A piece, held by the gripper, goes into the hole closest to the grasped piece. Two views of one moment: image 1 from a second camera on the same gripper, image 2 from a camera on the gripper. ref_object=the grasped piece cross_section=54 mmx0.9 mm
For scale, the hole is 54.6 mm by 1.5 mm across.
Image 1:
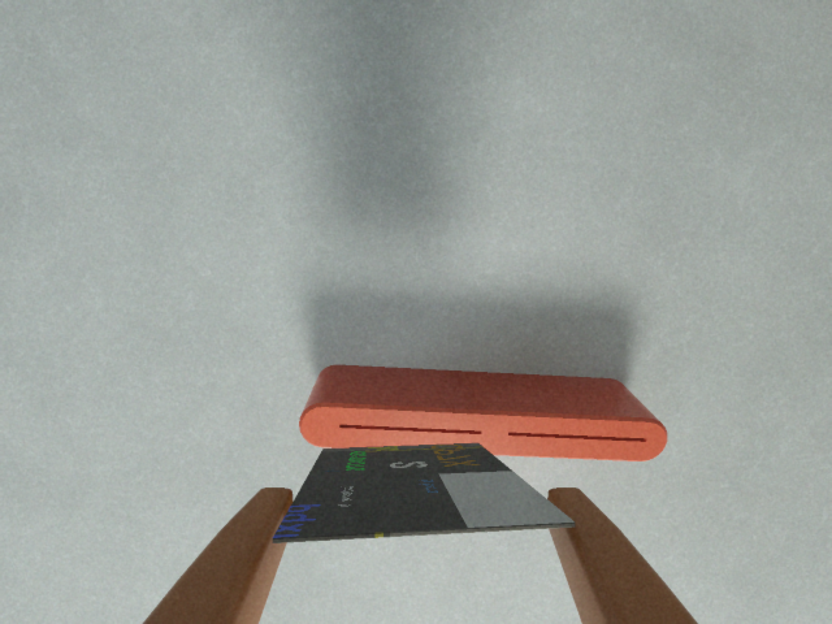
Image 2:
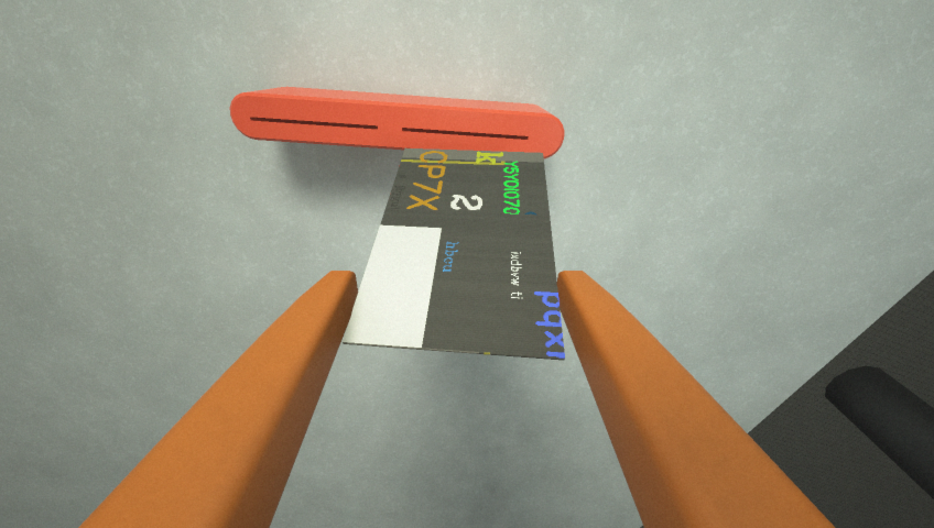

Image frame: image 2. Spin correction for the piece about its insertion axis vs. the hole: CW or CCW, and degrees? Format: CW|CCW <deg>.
CW 4

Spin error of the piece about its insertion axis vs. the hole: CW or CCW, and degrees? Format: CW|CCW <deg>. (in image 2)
CCW 4

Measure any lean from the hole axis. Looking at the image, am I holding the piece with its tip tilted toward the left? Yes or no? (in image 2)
No

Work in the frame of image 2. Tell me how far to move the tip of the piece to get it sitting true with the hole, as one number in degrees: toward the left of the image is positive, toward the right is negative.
4°

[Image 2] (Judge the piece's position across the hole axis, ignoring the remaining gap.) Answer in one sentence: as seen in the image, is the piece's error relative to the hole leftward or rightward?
Its error is rightward.

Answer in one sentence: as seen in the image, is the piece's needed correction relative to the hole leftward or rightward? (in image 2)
Its needed correction is leftward.

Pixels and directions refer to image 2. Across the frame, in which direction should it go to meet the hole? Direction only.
left

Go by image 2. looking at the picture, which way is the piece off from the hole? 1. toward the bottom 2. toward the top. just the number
1

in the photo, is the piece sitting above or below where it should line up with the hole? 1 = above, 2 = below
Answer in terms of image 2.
2

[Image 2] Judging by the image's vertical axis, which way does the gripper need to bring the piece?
Up

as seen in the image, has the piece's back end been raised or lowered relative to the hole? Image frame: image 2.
it's been lowered.
